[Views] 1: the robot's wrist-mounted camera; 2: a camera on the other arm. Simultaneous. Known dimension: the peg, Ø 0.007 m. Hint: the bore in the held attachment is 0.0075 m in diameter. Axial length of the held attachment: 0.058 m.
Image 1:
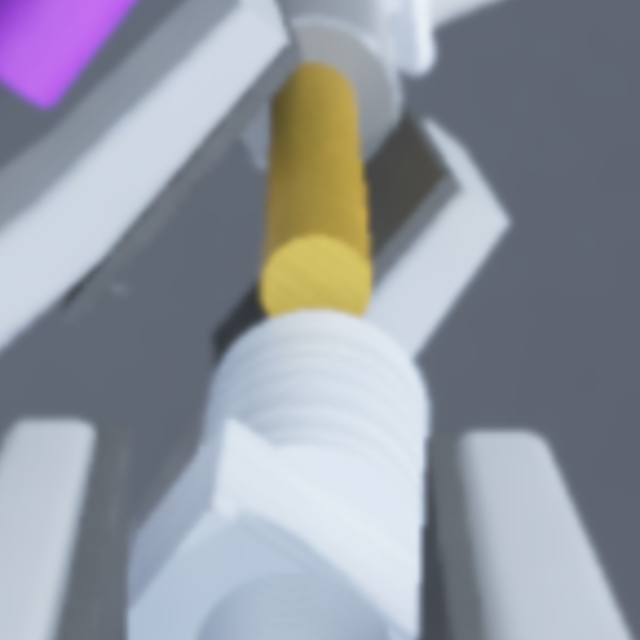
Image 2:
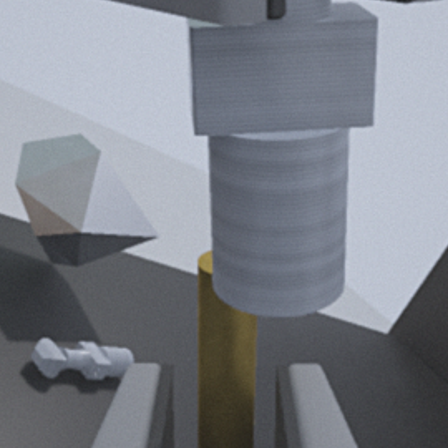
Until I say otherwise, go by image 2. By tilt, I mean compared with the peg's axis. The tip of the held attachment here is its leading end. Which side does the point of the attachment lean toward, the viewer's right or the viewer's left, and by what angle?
The viewer's right, 2°
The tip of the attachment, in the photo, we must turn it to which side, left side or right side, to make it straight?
left
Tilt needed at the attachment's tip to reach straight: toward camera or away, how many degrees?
Toward, 2°
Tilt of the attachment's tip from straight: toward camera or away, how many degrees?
Away, 2°
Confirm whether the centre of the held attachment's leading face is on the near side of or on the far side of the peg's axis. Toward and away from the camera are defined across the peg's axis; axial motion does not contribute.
Near side
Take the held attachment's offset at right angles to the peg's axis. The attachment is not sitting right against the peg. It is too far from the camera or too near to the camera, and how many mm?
Too near to the camera, by 6 mm.
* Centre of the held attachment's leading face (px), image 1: (317, 410)
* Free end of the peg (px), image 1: (316, 288)
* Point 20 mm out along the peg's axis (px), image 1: (319, 435)
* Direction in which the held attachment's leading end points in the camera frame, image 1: [0.06, -0.18, 0.98]
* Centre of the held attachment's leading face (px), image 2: (278, 283)
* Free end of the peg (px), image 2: (228, 261)
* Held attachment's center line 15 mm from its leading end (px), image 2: (278, 149)
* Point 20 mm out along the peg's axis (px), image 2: (230, 88)
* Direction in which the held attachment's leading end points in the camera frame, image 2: [0.03, 0.93, 0.36]
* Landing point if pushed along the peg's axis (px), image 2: (278, 287)
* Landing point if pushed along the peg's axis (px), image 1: (317, 407)
